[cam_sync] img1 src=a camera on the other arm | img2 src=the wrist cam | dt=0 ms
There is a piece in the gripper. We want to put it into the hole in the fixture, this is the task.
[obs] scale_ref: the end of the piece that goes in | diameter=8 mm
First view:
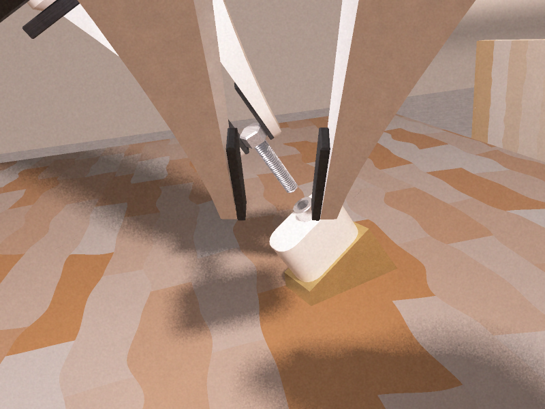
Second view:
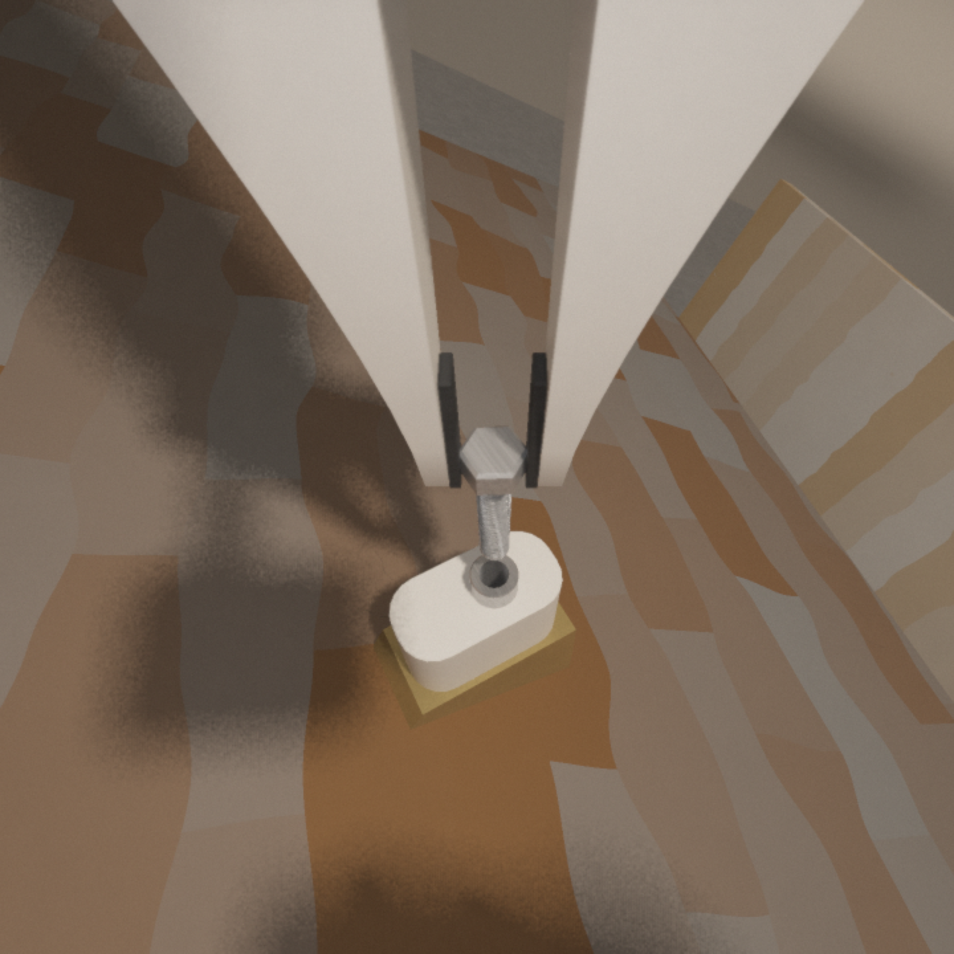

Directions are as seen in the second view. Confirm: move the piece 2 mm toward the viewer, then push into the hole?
Yes. It's already straight, so go ahead.
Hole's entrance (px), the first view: (302, 204)
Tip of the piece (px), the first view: (292, 188)
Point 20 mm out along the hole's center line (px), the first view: (285, 181)
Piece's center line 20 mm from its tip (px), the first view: (274, 164)
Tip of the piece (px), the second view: (494, 546)
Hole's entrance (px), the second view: (494, 573)
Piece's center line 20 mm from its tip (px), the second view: (493, 510)
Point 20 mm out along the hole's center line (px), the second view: (493, 540)
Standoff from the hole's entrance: 12 mm
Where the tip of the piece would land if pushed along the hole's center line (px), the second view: (494, 566)
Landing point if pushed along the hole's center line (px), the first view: (302, 202)
